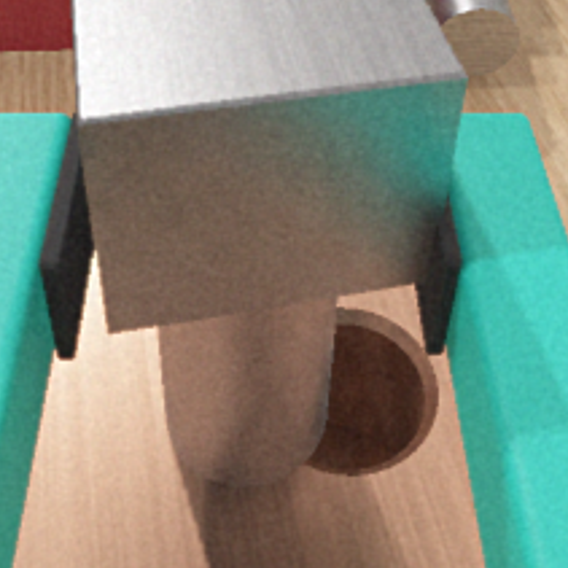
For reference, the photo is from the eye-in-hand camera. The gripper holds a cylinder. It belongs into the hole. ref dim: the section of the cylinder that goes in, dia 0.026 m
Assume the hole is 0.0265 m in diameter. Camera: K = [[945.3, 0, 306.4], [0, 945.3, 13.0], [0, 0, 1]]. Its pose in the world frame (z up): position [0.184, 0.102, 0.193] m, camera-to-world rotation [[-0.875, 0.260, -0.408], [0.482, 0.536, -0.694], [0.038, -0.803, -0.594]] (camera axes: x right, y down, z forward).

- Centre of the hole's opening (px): (346, 385)
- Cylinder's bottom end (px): (246, 406)
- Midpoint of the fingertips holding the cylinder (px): (253, 158)
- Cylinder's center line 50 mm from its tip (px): (246, 192)
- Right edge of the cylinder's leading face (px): (326, 411)
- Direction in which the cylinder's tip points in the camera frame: [-0.04, 0.80, 0.59]
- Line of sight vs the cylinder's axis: 31°

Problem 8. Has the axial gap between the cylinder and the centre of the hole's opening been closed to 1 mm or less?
Yes
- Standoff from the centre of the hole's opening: 0 mm
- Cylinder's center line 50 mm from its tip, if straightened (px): (246, 192)
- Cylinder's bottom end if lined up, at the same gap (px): (346, 384)
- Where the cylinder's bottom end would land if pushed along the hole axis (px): (246, 407)

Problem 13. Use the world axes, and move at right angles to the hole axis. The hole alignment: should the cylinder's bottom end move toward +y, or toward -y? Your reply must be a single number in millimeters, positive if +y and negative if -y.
4

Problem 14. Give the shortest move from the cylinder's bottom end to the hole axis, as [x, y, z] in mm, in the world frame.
[-16.4, 4.1, 0.0]

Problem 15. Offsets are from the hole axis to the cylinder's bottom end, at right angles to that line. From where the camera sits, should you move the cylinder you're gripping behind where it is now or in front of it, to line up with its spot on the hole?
Behind

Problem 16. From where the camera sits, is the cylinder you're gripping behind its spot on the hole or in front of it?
In front

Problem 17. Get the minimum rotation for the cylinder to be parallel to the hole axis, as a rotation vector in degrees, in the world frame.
[0, 0, 0]

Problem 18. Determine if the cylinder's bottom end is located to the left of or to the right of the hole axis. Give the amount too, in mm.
Left, 16 mm

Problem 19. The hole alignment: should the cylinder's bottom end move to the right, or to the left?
Right
